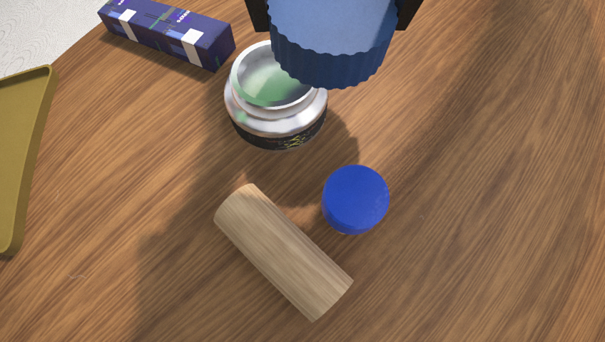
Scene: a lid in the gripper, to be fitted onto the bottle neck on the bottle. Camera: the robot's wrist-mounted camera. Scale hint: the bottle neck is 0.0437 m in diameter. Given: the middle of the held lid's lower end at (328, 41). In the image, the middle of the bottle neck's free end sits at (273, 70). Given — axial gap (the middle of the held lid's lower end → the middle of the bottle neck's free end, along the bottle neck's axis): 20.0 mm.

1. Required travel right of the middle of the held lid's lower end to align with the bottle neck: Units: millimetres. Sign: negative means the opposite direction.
-25.2

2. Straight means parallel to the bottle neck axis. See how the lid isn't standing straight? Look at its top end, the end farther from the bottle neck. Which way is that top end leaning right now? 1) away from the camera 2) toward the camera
2

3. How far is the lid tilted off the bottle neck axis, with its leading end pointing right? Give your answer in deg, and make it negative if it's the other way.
-1

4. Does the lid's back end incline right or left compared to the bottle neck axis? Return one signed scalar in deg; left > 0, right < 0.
-1
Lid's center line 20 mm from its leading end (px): (332, 10)
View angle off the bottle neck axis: 39°
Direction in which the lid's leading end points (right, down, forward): [-0.02, 0.28, 0.96]
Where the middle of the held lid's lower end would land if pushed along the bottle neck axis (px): (326, 69)
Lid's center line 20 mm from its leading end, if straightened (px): (331, 7)
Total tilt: 5°
